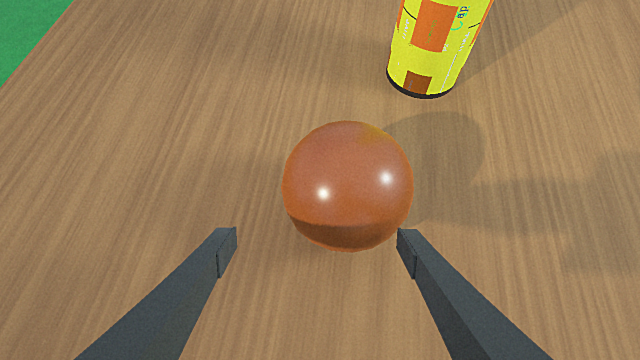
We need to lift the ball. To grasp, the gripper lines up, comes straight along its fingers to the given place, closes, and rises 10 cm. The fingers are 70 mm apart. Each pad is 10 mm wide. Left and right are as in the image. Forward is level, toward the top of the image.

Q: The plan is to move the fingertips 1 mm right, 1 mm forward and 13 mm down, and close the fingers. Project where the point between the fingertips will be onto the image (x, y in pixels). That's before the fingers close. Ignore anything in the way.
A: (318, 244)

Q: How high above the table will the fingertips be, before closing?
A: 29 mm

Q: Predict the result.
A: A finger catches its edge, and pushes it aside.
